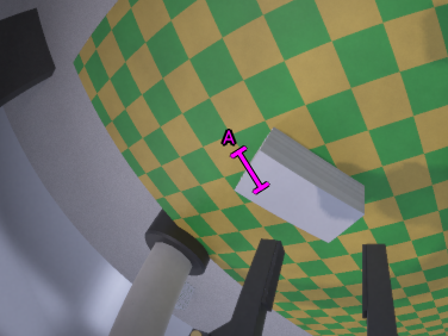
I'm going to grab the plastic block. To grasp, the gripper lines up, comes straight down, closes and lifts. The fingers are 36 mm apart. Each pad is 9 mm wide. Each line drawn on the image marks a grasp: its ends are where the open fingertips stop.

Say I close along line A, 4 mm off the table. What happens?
A finger catches its edge, and pushes it aside.
